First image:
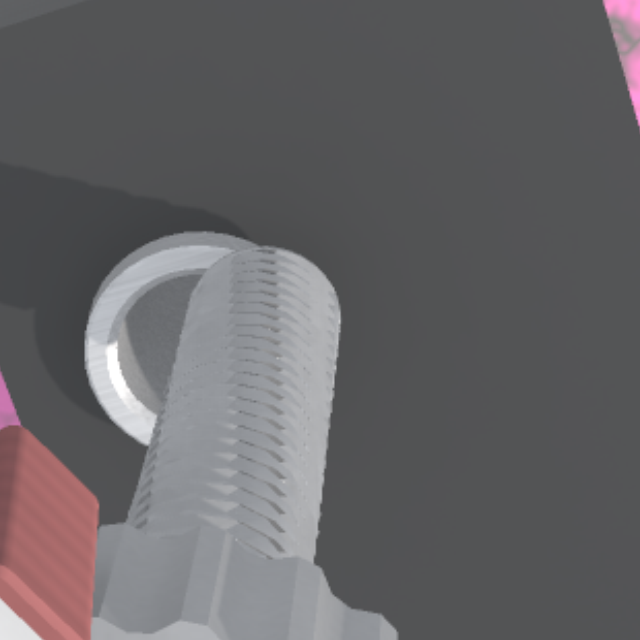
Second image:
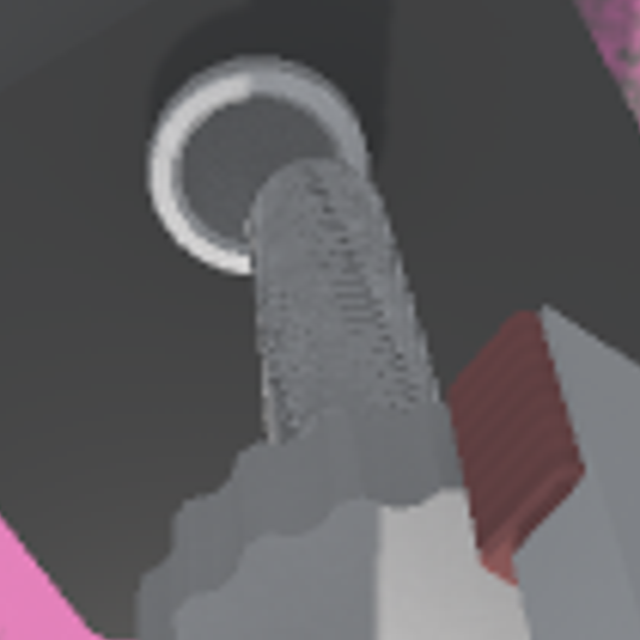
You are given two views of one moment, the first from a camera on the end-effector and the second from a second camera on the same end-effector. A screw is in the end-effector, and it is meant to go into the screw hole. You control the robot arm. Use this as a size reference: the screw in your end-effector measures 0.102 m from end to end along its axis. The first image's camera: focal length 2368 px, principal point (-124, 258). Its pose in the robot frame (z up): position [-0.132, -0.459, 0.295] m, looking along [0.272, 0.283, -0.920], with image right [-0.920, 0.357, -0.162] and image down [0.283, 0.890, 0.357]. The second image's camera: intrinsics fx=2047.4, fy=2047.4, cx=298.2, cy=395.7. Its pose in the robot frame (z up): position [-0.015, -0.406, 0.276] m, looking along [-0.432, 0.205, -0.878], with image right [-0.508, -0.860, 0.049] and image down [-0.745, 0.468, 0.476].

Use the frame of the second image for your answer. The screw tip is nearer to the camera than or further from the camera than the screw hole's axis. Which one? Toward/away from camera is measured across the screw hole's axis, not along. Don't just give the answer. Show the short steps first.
The second image: tip at (316, 222), screw hole at (259, 176)
The first image: tip at (265, 314), screw hole at (200, 355)
Let g be the gap along the axis, d the offset away from the second image's camera, and s the offset to the right in the second image
s ≈ 5.8 mm
In the second image it looks 5.7 mm out along the axis: 0.38 g + 0.92 d - 0.03 s = 5.7
In the first image it looks 6.2 mm across the axis (right is positive): 1.0 d + 0.03 s = 6.2
Solving: g = 0.9 mm, d = 6.0 mm
Answer: further
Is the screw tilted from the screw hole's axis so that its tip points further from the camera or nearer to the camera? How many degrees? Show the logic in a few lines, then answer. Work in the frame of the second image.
Tip at (316, 222)
50 mm back along its center line: (353, 412)
If it were straight, that would be at (348, 443)
The difference has a component of 30.1 px nearer to the camera
At about 9.62 px/mm, that's 30.1 / 9.62 = 3.1 mm
Its tail end leans asin(3.1 / 50) = 4° that way, so its tip points further from the camera
Answer: further, 4°
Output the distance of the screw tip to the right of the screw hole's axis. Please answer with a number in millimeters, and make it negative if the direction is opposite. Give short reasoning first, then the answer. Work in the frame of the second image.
Tip at (316, 222), screw hole at (259, 176)
Gap along the axis ≈ 0.6 mm
Pushed straight in, it lands at (316, 220)
Its miss has a component of 51.8 px to the right
Scale that way ≈ 8.95 px/mm
Offset = 51.8 / 8.95 = 5.8 mm
Answer: 5.8
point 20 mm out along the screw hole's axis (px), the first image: (192, 437)
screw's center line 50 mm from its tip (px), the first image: (222, 526)
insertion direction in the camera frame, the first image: [0.16, -0.36, 0.92]
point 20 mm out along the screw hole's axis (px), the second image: (265, 250)
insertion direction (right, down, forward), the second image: [-0.05, -0.48, 0.88]
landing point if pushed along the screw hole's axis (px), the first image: (265, 312)
